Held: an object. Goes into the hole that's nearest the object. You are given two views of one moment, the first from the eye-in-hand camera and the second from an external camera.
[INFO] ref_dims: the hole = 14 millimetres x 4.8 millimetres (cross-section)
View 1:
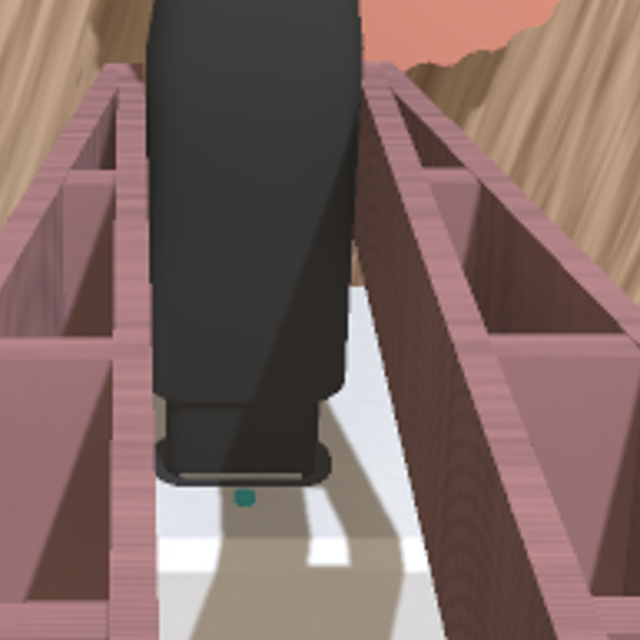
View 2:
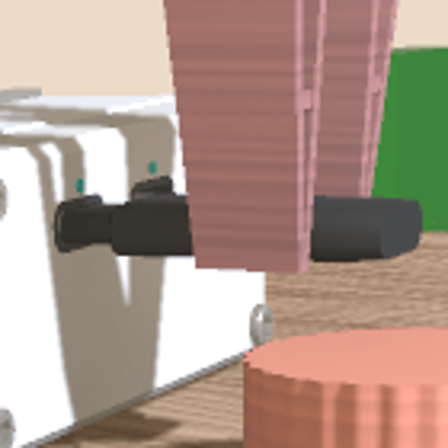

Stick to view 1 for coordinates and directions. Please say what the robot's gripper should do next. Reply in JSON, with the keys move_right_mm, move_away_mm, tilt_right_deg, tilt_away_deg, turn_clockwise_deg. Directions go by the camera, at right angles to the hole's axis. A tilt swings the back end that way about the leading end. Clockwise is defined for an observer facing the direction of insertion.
{"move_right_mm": 0.0, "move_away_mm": 0.0, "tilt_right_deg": 0, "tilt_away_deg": 0, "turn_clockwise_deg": 0}
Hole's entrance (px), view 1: (240, 460)
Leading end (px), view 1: (240, 458)
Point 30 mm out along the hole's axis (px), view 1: (250, 161)
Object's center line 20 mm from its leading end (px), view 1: (247, 264)
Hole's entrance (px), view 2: (79, 223)
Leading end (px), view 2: (80, 223)
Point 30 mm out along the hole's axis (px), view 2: (281, 227)
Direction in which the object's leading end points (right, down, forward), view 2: [-0.85, -0.09, 0.52]
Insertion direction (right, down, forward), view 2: [-0.85, -0.09, 0.52]
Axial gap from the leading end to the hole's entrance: 0.2 mm
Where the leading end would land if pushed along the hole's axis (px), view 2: (79, 223)
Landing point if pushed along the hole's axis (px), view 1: (240, 460)
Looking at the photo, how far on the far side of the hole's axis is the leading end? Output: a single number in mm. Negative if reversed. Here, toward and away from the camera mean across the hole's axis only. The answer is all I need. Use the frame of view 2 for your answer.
0.0
